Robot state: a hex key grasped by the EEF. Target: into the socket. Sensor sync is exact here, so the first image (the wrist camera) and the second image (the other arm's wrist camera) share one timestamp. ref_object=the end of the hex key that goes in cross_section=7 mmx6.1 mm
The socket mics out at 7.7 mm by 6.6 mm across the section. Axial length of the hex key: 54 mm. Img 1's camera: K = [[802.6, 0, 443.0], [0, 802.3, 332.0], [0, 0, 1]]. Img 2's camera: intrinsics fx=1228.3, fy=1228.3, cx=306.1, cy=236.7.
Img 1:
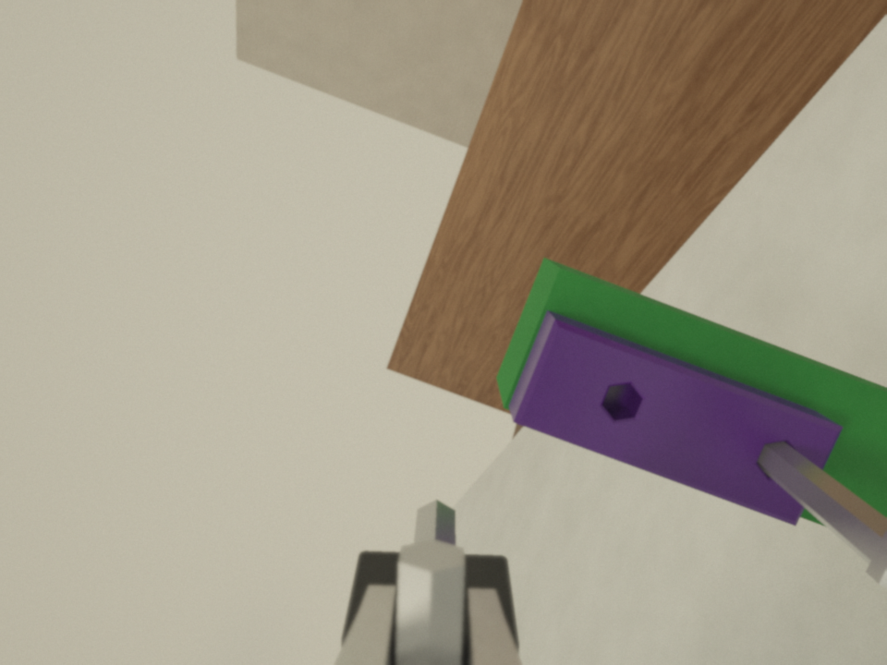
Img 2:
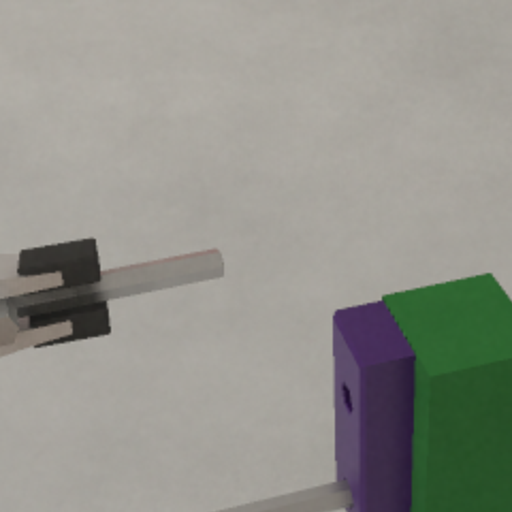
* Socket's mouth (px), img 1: [622, 402]
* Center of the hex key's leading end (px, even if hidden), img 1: [436, 519]
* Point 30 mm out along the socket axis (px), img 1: [665, 454]
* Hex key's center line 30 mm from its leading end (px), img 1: [431, 615]
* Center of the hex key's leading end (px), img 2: [221, 262]
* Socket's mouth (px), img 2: [346, 397]
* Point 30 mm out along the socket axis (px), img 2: [221, 426]
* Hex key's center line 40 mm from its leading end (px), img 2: [48, 296]
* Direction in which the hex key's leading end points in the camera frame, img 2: [0.96, -0.19, 0.23]
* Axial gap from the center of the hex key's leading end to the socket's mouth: 22 mm
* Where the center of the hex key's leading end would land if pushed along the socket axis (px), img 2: [312, 244]
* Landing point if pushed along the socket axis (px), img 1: [438, 472]

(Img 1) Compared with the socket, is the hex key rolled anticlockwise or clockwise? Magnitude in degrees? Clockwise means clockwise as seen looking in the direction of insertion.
Anticlockwise, 19 deg

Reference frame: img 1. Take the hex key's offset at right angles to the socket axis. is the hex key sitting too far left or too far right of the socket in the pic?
too far left

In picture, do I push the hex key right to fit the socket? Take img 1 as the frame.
Yes

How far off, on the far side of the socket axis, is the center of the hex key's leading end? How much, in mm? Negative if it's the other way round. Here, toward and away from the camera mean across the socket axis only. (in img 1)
2

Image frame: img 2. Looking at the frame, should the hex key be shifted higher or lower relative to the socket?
Lower

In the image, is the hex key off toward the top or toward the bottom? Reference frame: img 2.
Top
